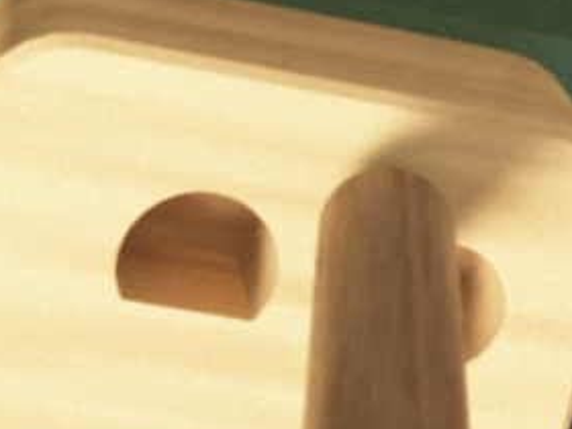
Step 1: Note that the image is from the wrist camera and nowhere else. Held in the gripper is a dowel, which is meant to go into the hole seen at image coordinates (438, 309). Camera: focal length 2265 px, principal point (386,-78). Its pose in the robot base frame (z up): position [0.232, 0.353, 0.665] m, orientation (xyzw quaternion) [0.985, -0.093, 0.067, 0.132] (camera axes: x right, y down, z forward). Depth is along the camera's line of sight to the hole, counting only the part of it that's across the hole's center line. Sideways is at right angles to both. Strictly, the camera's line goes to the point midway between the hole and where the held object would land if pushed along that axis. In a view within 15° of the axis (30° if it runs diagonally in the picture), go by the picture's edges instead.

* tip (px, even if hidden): (386,226)
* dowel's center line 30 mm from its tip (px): (386,387)
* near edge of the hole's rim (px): (413,250)
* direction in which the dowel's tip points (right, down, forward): [0.00, -0.25, 0.97]
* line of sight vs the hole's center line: 26.2 degrees
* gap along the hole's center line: 0.003 m
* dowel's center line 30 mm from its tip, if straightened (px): (453,387)
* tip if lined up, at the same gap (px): (446,326)
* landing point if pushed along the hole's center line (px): (380,210)

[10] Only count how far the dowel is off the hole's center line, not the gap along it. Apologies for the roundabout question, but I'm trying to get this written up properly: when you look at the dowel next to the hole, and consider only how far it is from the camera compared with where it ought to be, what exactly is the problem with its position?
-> It's too close to the camera

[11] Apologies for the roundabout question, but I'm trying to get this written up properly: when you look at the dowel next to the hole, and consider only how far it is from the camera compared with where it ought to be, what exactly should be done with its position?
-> Move it farther from the camera

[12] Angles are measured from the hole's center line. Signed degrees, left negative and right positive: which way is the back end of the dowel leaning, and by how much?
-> -8.3°

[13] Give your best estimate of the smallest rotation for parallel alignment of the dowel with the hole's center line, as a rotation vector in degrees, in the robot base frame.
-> [2, 9, 0]

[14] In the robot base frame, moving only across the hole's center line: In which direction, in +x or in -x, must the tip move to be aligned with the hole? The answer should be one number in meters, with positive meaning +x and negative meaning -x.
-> 0.003

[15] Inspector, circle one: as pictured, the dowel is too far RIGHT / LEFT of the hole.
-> Left

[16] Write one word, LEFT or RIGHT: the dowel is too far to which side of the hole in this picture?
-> LEFT

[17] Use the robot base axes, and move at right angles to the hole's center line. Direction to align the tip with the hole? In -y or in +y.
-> -y

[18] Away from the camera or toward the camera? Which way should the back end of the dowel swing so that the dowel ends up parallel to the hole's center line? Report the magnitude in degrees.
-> away, 3.5 degrees

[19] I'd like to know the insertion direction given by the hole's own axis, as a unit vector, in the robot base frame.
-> [0.00, 0.00, -1.00]
